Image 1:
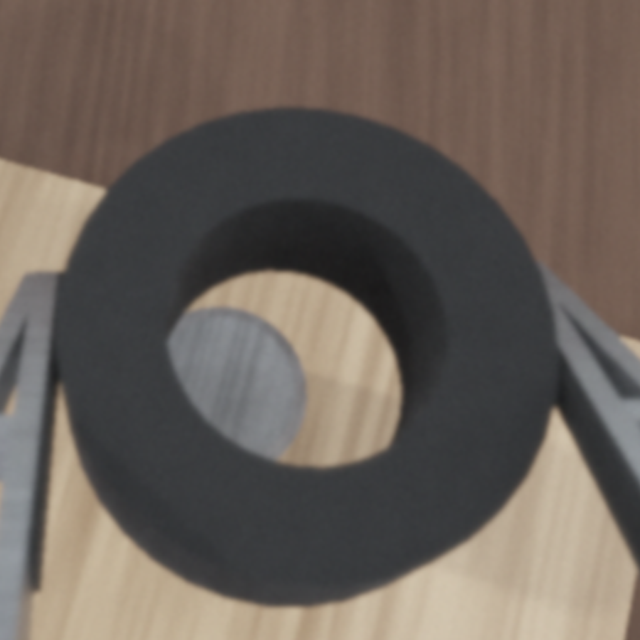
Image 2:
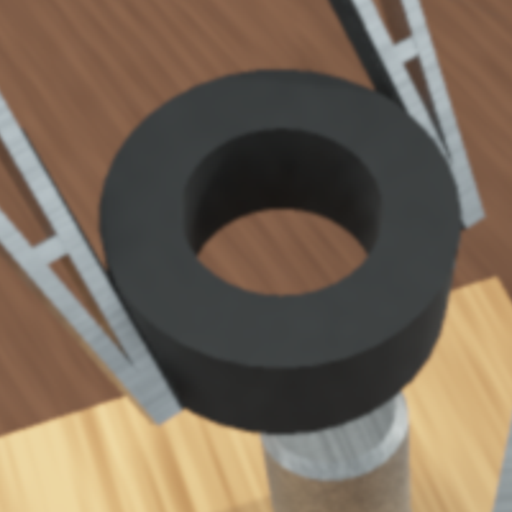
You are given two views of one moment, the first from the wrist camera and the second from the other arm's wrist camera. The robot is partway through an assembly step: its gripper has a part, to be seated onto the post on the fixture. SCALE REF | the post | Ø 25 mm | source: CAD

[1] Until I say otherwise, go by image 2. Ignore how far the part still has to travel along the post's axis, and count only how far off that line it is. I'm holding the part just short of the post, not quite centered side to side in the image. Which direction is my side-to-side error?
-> Leftward.

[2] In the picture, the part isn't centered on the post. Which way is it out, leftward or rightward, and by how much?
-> Leftward, 5.4 mm

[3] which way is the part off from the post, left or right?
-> left

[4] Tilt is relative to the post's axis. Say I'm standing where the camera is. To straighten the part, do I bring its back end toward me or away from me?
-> Away

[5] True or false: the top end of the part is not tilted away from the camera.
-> True

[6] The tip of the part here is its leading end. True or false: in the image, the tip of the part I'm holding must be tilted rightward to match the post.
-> True

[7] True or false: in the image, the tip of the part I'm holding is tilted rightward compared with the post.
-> False
